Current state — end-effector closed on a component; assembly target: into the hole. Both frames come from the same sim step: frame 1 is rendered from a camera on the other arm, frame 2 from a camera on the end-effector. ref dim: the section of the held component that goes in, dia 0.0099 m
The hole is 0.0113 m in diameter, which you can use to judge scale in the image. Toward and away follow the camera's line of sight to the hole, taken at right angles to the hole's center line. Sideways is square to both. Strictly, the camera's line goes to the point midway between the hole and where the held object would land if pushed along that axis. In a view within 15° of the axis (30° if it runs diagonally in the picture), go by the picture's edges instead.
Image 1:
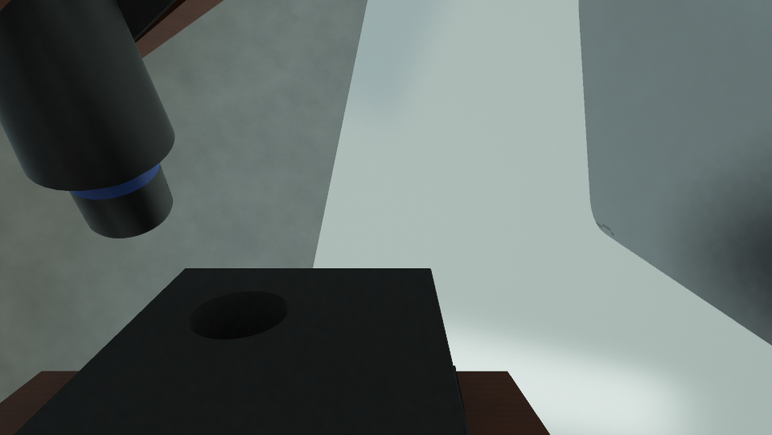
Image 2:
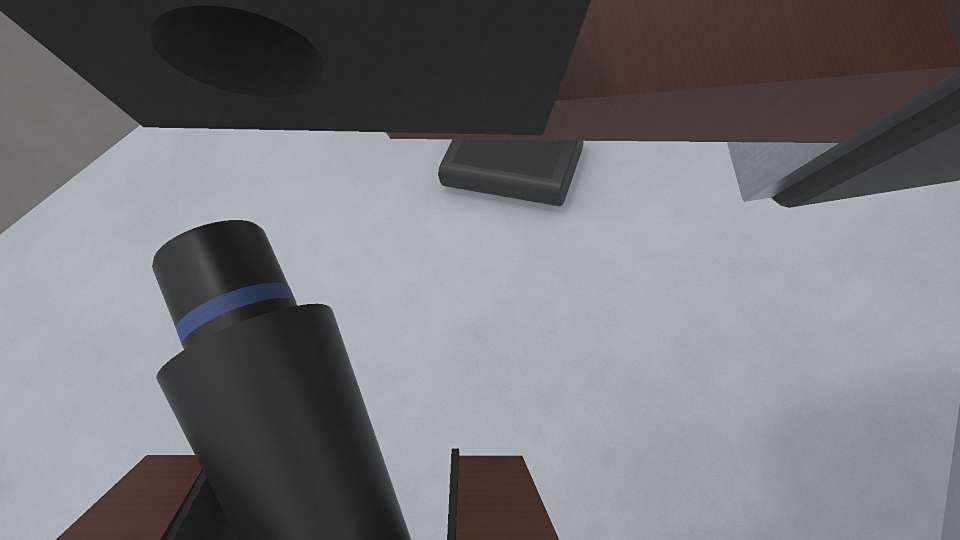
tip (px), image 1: (132, 211)
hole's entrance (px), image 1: (239, 312)
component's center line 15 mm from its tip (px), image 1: (83, 105)
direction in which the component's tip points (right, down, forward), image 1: [-0.05, 0.71, 0.70]
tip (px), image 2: (209, 247)
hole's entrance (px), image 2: (242, 57)
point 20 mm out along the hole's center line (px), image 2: (216, 346)
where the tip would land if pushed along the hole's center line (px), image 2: (219, 142)
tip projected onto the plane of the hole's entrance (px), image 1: (144, 285)

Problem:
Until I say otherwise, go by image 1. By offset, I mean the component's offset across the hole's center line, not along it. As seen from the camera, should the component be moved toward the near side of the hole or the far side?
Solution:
near

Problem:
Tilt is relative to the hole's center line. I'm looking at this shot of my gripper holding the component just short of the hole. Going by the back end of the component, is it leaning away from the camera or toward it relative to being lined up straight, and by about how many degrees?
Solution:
Toward the camera, 26°

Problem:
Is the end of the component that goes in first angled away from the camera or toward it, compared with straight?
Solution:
away

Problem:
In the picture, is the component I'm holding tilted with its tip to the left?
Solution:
No

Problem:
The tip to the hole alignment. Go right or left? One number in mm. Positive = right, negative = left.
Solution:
10.2

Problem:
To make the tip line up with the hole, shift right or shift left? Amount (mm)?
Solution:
10.2 mm right
